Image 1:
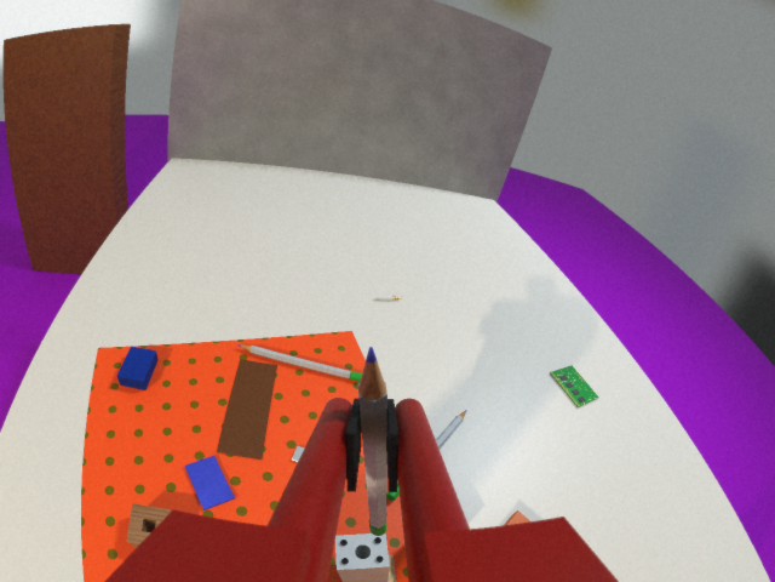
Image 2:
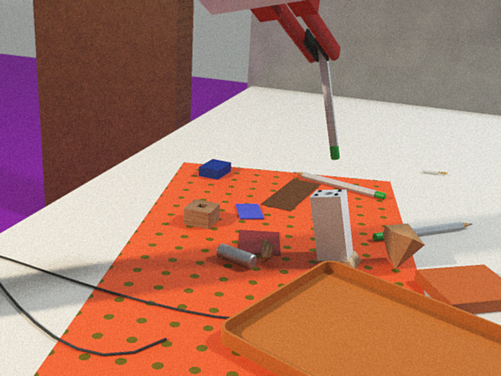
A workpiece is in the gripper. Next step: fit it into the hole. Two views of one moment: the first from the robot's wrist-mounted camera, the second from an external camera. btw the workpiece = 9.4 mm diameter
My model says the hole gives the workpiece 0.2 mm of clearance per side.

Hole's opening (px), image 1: [362, 551]
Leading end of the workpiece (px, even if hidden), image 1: [378, 528]
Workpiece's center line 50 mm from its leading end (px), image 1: [376, 494]
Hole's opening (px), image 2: [328, 193]
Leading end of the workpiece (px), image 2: [335, 159]
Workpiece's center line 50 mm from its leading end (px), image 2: [329, 110]
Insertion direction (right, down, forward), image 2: [0.14, 0.95, 0.26]
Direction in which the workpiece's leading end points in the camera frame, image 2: [0.15, 0.96, 0.25]
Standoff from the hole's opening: 34.8 mm
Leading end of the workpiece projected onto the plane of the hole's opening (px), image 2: [339, 191]
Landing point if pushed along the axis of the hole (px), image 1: [378, 544]
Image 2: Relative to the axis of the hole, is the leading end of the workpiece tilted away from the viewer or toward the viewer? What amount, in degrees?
Toward, 0.9°
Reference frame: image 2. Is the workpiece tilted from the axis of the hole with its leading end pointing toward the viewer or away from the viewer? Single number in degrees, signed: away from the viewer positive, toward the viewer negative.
-0.9
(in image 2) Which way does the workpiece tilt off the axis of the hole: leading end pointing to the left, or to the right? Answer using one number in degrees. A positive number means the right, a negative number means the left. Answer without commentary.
+0.5
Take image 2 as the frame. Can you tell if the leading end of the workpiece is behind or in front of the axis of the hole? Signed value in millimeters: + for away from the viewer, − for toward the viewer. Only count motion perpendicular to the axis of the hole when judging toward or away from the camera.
+1.1
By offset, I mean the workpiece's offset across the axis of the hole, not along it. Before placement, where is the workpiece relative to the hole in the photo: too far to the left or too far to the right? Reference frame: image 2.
It's too far to the right.
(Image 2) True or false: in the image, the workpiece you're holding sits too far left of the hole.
False
